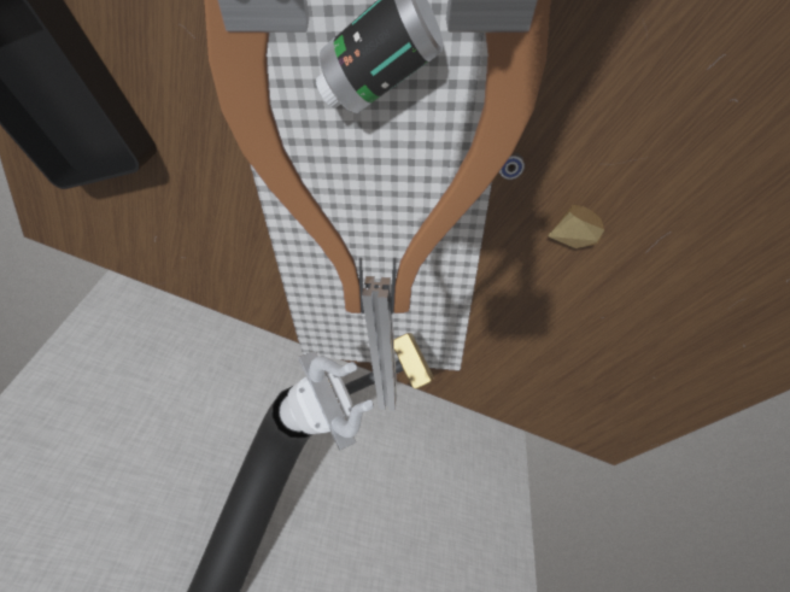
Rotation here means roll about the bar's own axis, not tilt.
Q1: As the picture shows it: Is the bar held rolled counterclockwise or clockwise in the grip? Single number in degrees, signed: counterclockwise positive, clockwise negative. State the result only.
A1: -9
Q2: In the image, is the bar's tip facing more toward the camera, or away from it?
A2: away
